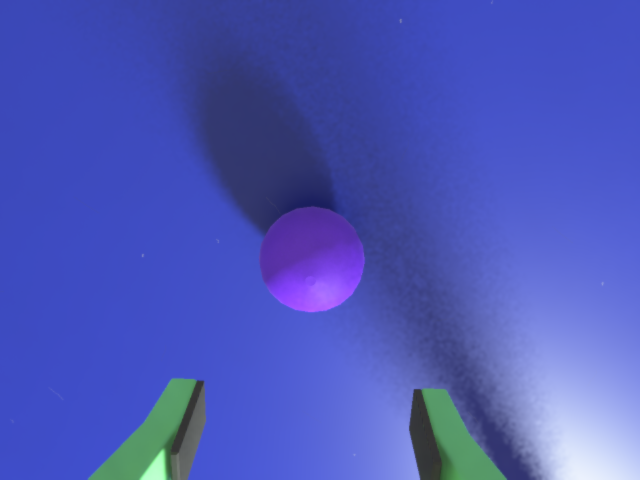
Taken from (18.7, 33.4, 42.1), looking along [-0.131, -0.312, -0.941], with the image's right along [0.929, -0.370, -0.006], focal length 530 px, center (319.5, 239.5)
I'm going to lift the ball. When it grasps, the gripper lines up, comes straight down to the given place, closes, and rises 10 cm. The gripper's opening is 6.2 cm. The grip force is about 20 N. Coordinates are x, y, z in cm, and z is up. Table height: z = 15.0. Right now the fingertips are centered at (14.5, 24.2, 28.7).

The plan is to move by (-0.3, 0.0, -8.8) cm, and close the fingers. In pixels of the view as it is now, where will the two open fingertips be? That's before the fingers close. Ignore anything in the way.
(240, 282) and (375, 288)

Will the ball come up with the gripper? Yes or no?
No

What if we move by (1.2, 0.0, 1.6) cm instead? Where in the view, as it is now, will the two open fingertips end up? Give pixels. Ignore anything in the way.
(234, 422) and (463, 431)

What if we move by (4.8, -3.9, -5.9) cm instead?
(380, 349) and (528, 355)

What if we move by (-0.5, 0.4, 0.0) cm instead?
(186, 395) and (392, 404)

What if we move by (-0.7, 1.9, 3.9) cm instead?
(101, 451) and (378, 462)

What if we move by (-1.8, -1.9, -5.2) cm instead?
(211, 371) and (362, 377)

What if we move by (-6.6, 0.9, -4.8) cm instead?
(72, 357) and (228, 364)

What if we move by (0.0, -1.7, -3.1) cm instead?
(243, 383) and (412, 390)
